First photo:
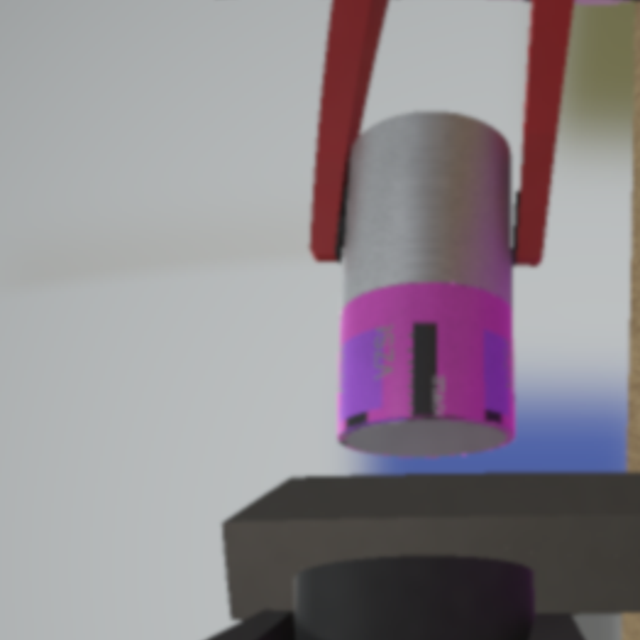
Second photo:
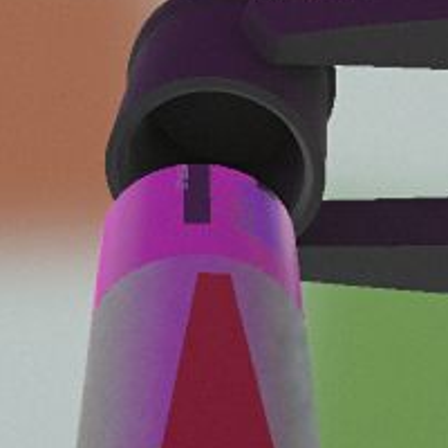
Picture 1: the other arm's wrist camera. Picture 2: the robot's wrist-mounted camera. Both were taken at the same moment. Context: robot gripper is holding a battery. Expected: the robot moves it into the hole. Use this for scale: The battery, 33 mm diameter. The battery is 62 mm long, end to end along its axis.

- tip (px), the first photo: (426, 440)
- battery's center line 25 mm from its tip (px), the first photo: (426, 313)
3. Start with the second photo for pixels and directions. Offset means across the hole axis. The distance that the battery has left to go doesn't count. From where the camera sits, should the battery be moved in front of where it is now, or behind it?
behind
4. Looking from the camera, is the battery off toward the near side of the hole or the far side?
Near side
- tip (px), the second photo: (197, 244)
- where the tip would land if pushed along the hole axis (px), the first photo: (428, 578)
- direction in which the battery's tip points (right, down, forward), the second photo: [0.03, -0.49, 0.87]
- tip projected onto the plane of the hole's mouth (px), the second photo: (213, 162)
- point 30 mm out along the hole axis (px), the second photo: (195, 272)
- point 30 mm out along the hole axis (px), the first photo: (412, 417)
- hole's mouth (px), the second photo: (213, 174)
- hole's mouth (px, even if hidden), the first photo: (414, 578)
